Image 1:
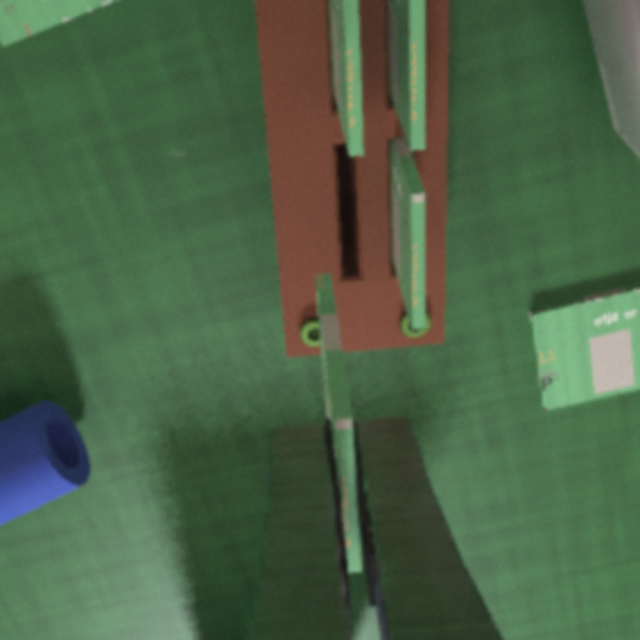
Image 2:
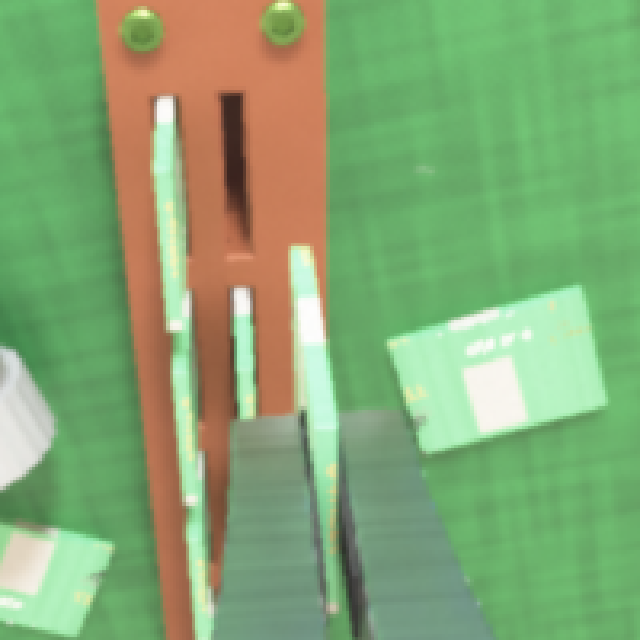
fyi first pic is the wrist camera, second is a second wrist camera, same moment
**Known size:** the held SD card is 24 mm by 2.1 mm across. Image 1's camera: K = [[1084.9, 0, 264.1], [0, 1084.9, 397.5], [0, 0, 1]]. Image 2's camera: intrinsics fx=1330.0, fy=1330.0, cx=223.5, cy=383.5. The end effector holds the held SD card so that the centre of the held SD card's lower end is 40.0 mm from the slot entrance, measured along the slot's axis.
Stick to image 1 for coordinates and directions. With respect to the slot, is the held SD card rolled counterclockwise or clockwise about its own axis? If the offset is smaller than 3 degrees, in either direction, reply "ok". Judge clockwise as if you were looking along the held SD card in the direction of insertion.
ok
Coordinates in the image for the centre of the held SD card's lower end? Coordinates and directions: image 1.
x=328, y=347
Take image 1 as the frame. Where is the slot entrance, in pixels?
x=348, y=213
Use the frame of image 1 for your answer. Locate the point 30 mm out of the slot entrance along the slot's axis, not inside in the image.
x=368, y=305
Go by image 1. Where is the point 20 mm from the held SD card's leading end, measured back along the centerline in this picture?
x=340, y=436
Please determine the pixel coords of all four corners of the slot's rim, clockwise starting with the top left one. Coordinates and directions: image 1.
x=336, y=145, x=355, y=143, x=360, y=277, x=342, y=279
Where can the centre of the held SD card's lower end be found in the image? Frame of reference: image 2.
x=303, y=337
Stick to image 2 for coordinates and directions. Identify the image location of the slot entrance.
x=235, y=179
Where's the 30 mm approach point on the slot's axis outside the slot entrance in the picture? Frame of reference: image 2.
x=241, y=295
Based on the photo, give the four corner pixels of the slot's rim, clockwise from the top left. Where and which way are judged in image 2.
x=219, y=95, x=242, y=94, x=250, y=255, x=228, y=256
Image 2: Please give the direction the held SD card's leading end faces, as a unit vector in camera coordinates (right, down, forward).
[-0.03, -0.59, 0.81]
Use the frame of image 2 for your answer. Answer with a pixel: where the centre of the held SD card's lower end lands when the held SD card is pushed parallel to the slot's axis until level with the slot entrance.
x=284, y=174
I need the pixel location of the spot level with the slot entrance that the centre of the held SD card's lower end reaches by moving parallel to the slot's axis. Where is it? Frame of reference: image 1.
x=308, y=218
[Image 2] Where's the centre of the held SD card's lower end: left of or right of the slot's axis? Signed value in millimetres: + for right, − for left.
7
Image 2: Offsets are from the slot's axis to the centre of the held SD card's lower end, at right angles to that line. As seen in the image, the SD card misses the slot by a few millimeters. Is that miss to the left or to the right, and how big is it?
To the right, 7 mm
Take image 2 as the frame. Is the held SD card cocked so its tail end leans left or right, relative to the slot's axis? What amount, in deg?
0.6 degrees right
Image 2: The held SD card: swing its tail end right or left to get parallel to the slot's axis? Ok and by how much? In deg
0.6 degrees left
